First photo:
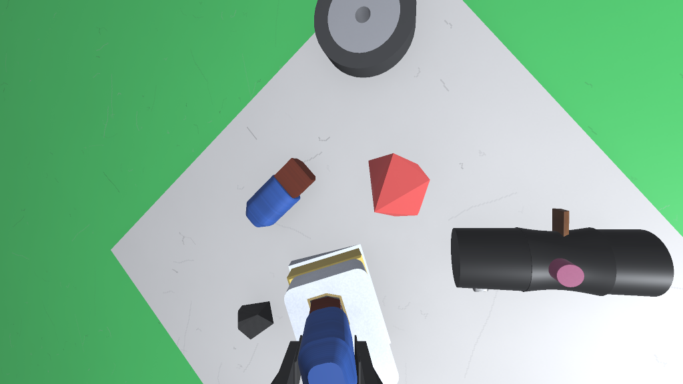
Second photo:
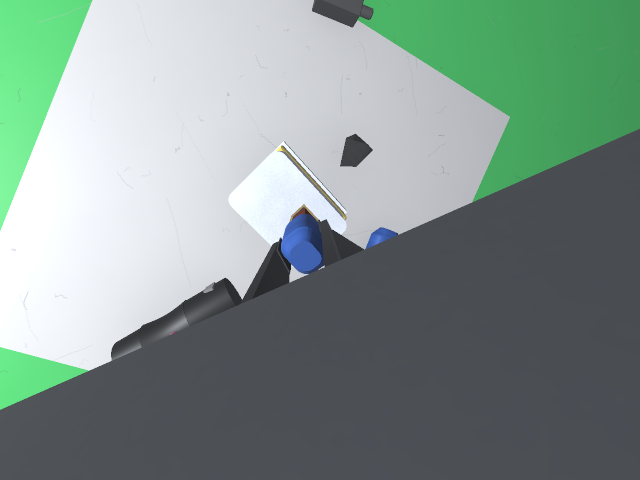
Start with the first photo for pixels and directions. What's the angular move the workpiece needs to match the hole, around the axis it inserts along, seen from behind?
4 degrees counterclockwise
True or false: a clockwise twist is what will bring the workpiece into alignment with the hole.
False
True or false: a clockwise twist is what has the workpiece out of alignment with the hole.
True
